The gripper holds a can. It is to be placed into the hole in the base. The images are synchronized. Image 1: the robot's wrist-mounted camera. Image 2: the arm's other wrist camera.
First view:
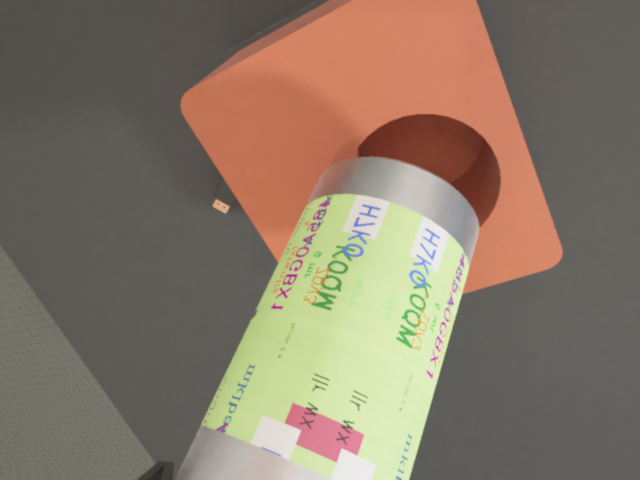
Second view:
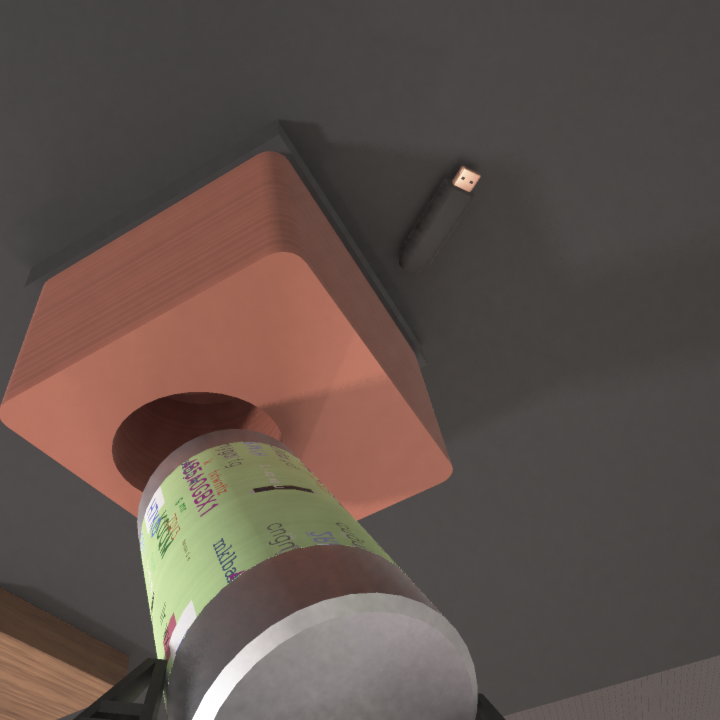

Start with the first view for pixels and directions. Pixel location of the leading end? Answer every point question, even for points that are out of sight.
(396, 207)

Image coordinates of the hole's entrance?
(421, 187)

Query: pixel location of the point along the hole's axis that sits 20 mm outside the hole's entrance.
(422, 216)

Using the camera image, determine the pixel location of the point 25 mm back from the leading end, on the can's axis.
(369, 278)

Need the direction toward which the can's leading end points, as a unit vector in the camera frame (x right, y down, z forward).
[0.37, -0.82, 0.44]

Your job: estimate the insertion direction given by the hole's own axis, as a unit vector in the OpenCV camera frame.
[0.15, -0.52, 0.84]

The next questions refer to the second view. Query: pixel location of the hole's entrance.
(200, 452)

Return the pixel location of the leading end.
(227, 510)

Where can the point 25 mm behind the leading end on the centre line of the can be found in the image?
(246, 548)

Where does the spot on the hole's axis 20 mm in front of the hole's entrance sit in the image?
(198, 505)

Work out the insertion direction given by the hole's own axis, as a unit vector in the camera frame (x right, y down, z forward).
[-0.15, -0.65, 0.75]

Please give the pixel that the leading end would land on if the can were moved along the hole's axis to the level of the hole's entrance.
(227, 456)

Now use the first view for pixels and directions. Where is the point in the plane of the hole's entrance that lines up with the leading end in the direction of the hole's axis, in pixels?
(398, 177)

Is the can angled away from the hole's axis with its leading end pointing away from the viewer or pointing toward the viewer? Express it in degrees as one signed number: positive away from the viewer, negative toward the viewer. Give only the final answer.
-27.6

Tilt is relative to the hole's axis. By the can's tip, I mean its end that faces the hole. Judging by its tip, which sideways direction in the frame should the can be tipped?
Left

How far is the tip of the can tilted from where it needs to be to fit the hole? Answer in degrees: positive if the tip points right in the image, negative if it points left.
+16.3°

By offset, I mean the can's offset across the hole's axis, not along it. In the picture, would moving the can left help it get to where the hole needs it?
No

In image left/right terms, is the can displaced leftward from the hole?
Yes

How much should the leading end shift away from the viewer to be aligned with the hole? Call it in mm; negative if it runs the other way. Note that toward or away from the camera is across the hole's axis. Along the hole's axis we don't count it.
3.6

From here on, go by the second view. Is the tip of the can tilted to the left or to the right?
The tip is tilted to the left.

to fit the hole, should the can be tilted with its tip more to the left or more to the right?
right
